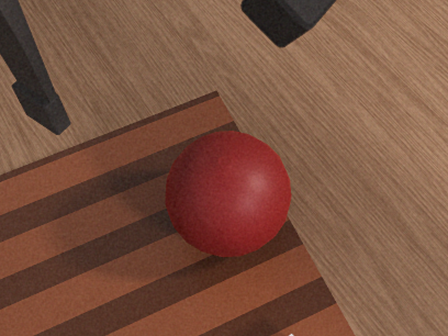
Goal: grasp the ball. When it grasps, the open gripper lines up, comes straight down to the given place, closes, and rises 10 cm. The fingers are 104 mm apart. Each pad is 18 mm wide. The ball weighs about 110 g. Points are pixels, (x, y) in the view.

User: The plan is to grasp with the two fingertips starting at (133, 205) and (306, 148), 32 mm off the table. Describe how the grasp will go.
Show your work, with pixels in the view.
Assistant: Way in: clear.
The fingers overlap it by 38 mm from their tips.
Width at the pads: 69 mm
Once gripped, the pads press on it head-on.
Weight: about 110 g
Center of mass: (228, 193), 14 mm horizontally from the middle of where it's gripped
The pads can hold that.
Answer: It's held firmly, and lifts cleanly.
